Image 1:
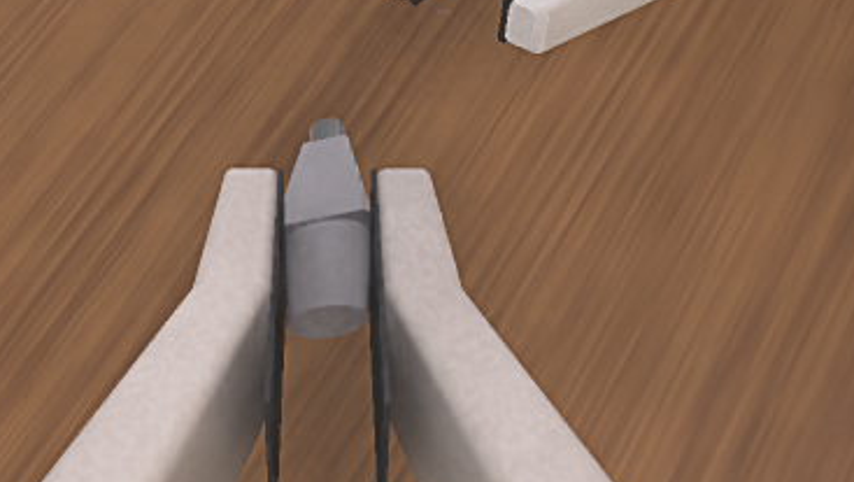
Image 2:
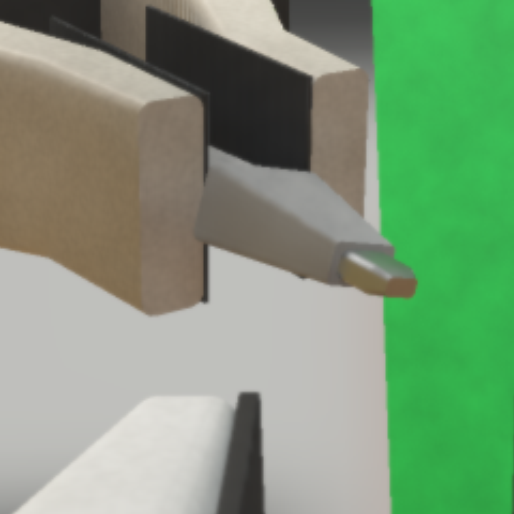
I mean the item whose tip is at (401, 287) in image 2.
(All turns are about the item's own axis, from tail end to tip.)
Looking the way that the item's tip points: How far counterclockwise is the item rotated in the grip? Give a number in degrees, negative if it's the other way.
+15.5

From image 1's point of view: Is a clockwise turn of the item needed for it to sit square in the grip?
yes

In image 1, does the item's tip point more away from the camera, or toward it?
away
